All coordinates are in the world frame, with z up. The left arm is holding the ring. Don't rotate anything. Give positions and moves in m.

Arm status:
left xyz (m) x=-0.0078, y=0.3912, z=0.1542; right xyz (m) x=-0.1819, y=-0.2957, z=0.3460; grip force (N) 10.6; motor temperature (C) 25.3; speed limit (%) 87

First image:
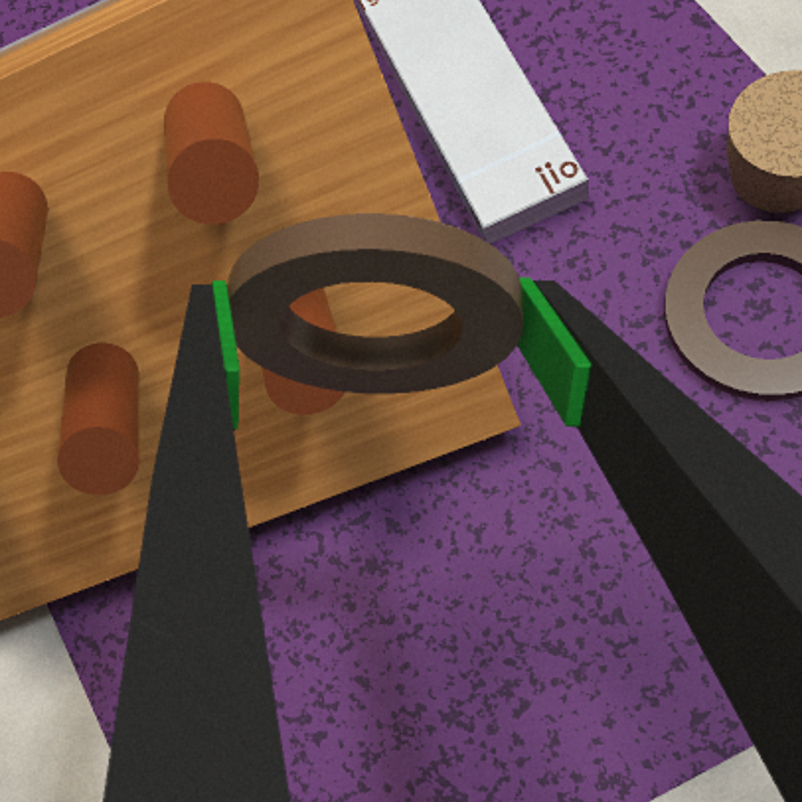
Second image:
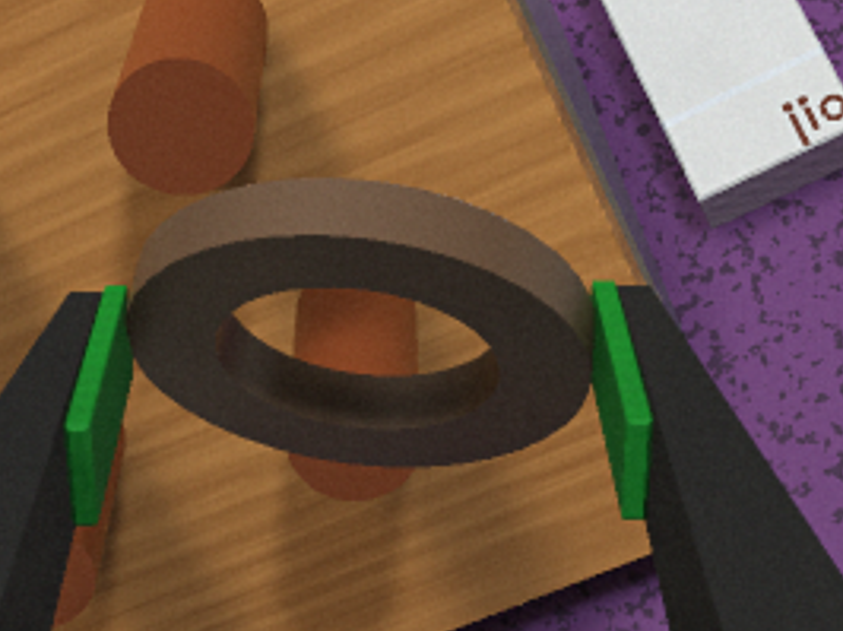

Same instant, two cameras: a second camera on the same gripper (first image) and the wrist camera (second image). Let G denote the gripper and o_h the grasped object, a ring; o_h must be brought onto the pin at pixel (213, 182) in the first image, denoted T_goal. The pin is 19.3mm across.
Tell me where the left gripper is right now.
x=-0.0078, y=0.3912, z=0.1542
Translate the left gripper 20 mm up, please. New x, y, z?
x=-0.0078, y=0.3912, z=0.1742
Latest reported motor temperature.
25.3 C
